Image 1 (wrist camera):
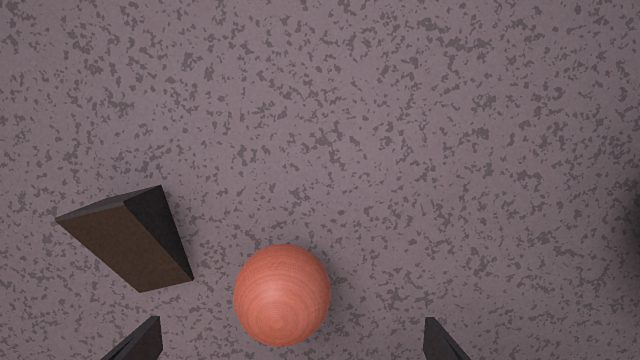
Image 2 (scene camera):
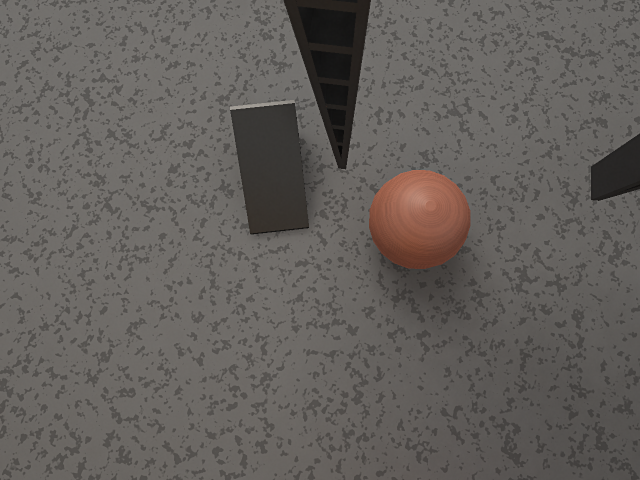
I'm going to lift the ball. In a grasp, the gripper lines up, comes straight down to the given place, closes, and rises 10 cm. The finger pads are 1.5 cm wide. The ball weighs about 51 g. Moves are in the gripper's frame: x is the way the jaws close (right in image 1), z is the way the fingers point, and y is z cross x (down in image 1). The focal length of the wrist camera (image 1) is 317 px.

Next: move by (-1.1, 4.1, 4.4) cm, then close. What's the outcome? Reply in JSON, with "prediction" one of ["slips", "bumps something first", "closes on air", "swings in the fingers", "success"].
{"prediction": "slips"}
